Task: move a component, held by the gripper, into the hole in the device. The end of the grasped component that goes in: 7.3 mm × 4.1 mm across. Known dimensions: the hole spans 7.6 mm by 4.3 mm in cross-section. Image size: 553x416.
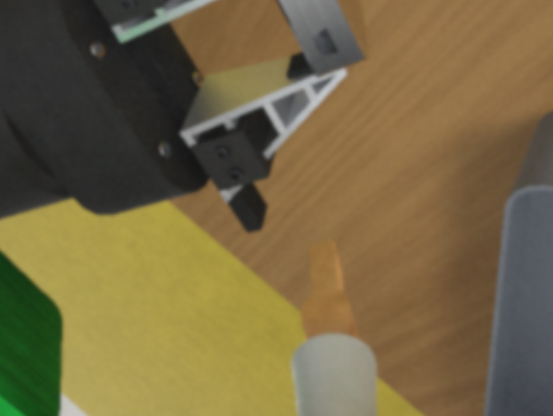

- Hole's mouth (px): (324, 43)
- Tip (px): (325, 255)
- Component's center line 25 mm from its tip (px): (335, 396)
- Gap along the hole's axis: 67.3 mm
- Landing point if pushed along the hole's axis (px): (322, 55)
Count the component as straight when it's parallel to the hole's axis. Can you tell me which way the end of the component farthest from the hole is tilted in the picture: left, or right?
Right
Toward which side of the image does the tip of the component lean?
Left
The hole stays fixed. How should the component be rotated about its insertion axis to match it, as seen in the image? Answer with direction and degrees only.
counterclockwise 12.9 degrees
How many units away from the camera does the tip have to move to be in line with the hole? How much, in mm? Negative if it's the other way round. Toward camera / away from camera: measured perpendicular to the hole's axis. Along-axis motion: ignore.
-3.4
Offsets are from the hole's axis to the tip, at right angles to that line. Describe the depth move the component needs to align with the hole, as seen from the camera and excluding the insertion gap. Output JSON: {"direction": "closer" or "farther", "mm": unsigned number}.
{"direction": "closer", "mm": 3.4}
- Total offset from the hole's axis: 3.4 mm
